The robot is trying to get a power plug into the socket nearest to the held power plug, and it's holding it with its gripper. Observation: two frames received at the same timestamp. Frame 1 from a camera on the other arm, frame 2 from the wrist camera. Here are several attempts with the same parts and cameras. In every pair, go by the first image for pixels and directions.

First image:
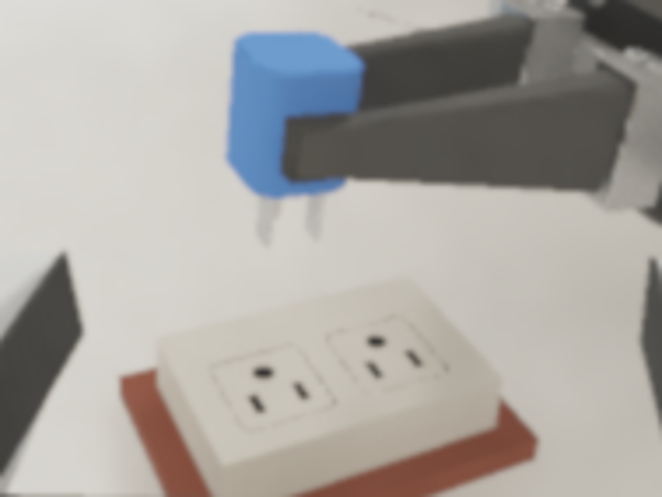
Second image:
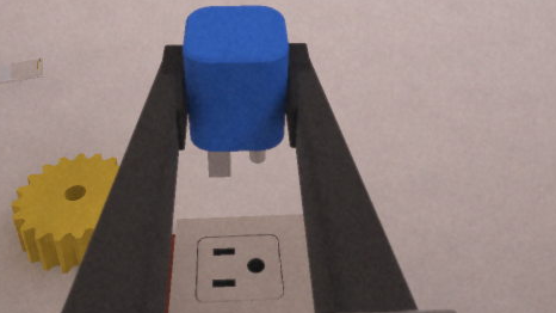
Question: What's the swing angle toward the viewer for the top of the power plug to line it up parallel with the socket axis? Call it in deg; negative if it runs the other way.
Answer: 2
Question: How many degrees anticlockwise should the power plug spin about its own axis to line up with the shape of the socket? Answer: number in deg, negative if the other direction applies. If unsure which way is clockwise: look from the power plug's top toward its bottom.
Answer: 1
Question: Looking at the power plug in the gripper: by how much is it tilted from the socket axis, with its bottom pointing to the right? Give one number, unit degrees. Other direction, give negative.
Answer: -4

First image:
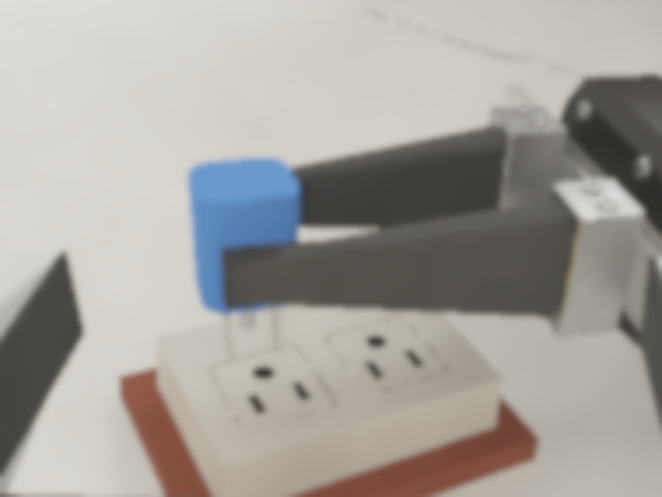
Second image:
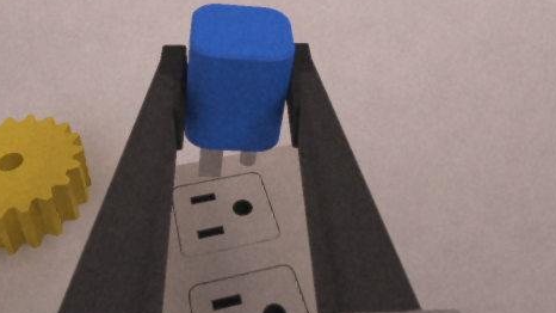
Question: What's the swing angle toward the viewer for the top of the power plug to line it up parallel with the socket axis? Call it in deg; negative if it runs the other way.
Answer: 6
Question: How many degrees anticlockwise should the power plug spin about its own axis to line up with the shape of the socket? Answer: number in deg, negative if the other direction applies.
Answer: 12
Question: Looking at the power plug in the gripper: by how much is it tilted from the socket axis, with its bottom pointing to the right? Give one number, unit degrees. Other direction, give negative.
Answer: 2

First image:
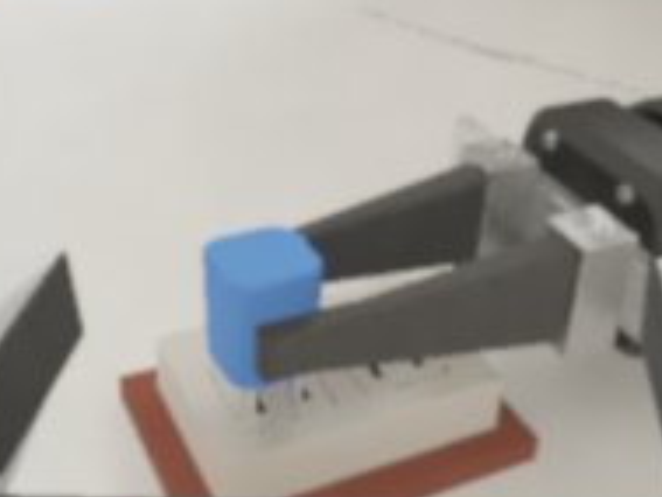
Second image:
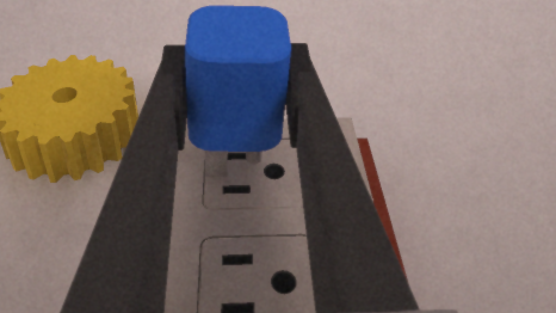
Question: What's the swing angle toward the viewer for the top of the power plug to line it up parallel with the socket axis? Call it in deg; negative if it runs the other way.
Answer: 2
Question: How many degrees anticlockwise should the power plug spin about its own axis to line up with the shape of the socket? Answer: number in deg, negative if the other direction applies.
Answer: 0
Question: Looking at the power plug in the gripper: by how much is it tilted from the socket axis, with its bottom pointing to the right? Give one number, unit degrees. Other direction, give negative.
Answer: 1
